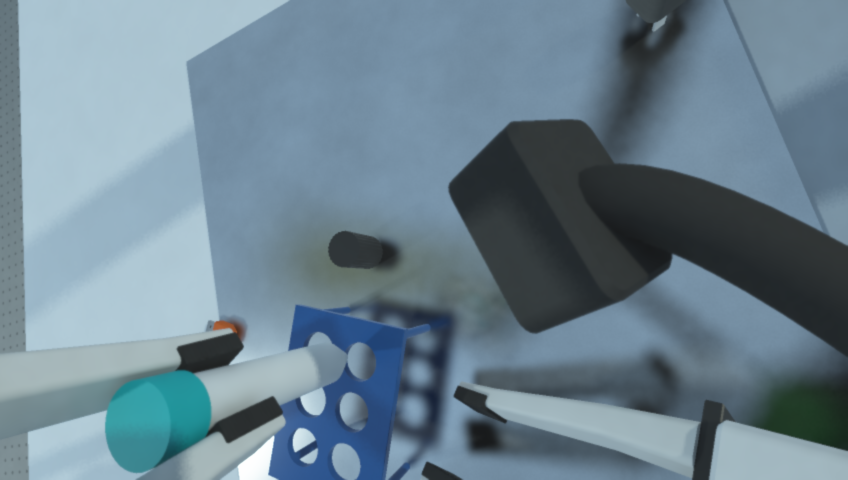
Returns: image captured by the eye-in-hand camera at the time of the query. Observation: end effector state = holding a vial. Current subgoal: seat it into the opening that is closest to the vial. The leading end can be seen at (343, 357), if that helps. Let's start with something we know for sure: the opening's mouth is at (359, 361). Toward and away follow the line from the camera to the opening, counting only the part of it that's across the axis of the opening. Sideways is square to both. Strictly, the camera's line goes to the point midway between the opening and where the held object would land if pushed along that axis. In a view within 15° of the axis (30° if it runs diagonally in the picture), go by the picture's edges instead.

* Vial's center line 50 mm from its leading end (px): (284, 376)
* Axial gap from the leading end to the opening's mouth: 7.0 mm
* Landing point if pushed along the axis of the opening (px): (350, 354)

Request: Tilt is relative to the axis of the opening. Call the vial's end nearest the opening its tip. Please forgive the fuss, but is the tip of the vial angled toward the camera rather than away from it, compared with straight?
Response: No

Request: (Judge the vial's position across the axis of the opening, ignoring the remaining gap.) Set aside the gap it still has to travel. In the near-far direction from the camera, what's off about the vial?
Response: It's too far from the camera.

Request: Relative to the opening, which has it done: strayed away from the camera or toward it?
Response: away
